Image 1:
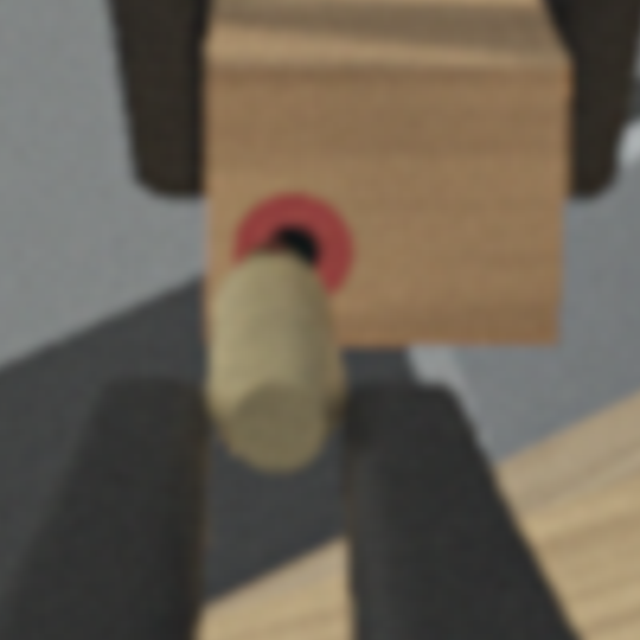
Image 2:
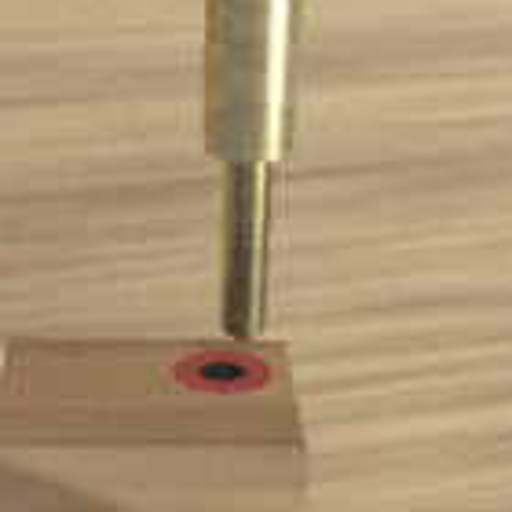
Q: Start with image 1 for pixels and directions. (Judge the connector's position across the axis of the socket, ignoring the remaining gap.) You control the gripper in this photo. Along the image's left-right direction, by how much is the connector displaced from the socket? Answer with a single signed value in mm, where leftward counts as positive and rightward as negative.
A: +1.6 mm

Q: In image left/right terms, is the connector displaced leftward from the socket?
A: Yes

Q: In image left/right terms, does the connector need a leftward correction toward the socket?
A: No

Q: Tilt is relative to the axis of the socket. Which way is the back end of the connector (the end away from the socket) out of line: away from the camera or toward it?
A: Toward it

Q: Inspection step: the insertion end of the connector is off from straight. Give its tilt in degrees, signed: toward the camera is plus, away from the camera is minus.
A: -8°
